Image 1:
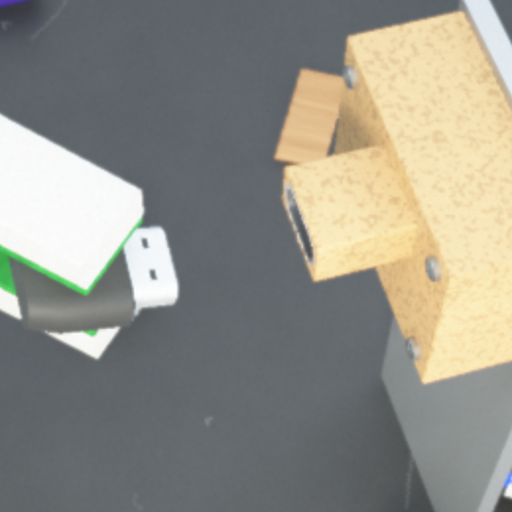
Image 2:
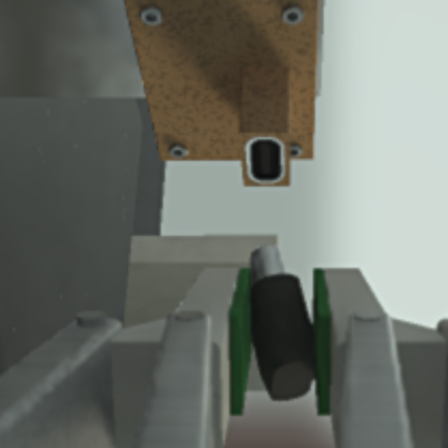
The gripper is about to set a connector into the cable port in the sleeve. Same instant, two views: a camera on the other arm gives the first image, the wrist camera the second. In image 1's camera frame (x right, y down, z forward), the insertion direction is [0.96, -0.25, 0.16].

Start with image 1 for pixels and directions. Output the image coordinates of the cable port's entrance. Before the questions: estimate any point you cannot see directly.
(299, 224)

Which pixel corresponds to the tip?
(166, 265)

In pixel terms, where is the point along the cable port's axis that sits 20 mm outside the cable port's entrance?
(198, 249)

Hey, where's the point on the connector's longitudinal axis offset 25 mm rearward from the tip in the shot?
(34, 278)

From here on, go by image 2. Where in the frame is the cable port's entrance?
(265, 160)

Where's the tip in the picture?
(263, 264)

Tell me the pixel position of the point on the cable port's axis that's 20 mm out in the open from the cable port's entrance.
(264, 234)

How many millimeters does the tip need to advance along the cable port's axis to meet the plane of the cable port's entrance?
26.6 mm

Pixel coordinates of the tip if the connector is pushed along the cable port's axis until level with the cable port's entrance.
(265, 165)

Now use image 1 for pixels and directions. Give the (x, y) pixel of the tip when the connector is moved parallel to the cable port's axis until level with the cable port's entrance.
(302, 231)

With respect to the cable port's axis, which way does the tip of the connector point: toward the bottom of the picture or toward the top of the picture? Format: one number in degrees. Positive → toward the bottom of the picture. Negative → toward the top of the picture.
+8

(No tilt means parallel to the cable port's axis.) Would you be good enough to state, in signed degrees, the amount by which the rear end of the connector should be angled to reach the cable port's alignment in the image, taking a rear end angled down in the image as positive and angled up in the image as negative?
+8°

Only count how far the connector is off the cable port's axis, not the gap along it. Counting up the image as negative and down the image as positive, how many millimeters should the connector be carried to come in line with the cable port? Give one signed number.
-1.5 mm

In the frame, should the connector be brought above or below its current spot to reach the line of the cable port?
Above

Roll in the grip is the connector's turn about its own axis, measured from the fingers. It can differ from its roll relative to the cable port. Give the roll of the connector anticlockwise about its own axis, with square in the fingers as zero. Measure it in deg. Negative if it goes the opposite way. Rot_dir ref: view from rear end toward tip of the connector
-6

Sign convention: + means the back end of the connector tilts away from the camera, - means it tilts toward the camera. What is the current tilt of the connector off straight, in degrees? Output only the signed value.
-10

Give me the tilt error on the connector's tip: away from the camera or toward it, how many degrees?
Away from the camera, 10°

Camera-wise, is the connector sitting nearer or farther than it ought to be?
nearer

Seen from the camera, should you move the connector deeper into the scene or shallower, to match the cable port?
Deeper

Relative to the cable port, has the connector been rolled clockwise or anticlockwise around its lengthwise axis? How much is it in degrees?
clockwise, 6 degrees

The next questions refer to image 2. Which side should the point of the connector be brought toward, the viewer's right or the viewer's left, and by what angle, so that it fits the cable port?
The viewer's right, 13°

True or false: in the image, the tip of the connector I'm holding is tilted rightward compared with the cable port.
False
